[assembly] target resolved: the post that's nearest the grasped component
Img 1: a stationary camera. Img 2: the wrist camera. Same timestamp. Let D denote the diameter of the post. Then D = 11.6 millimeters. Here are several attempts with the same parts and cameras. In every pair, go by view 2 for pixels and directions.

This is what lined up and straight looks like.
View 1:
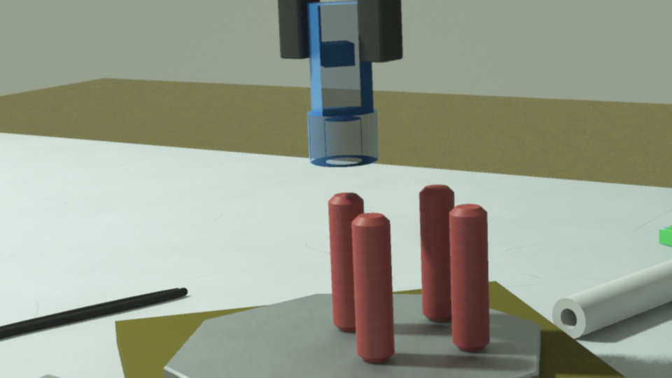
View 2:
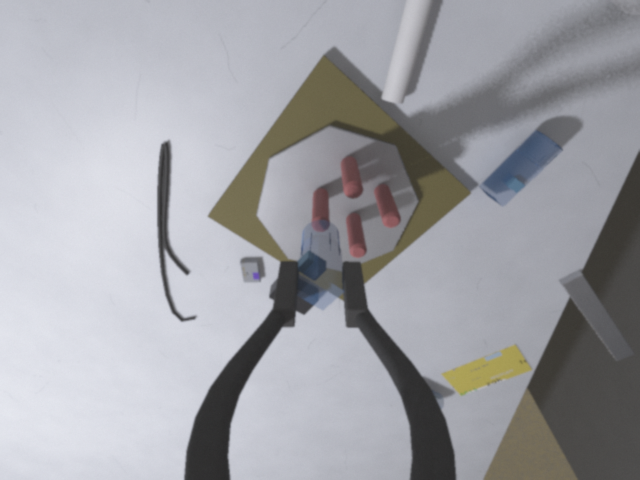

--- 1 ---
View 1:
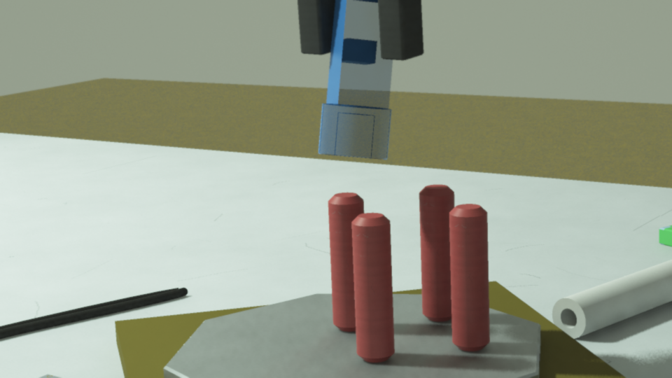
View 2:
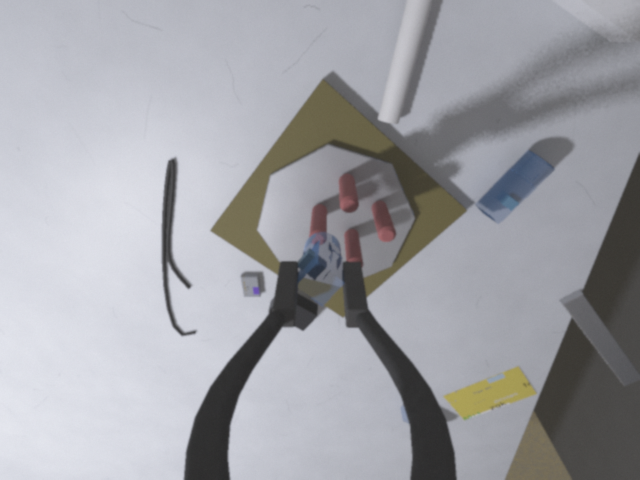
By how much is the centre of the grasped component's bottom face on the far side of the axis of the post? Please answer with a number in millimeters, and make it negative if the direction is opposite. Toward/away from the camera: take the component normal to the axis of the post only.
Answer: -0.5
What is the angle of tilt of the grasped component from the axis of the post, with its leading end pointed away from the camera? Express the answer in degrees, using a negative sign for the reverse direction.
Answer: 12
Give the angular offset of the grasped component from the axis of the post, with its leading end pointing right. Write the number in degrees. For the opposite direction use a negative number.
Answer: 1
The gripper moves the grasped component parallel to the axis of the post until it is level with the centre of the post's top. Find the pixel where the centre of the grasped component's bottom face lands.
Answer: (322, 239)

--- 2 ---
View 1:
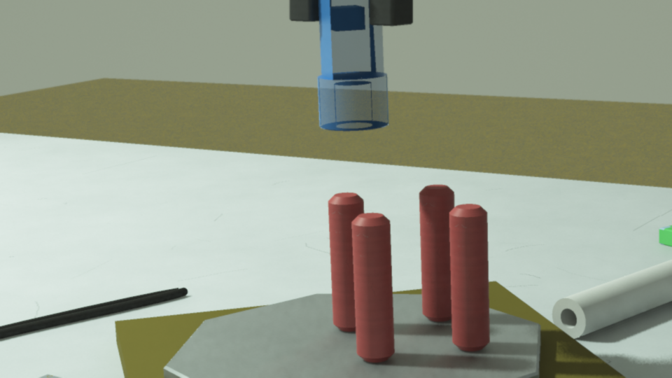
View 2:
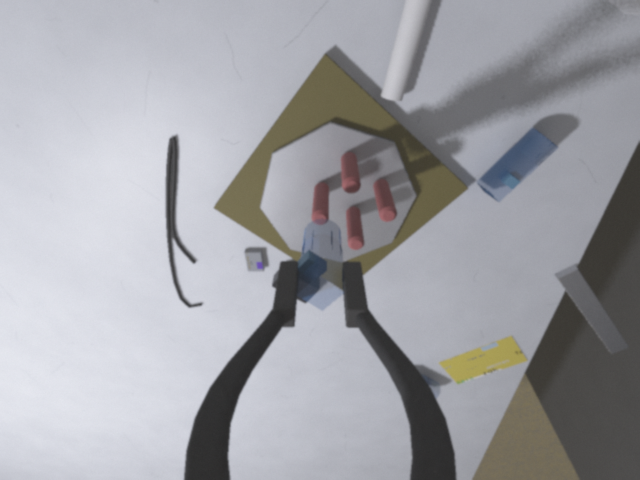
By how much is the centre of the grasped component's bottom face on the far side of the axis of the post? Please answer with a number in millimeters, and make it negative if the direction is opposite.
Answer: -3.4
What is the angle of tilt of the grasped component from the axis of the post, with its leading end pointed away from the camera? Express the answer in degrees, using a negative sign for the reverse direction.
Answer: 0
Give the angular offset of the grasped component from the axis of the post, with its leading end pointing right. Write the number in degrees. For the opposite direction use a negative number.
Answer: 0
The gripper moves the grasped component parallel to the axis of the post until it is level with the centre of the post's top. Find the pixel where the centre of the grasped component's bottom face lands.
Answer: (323, 214)
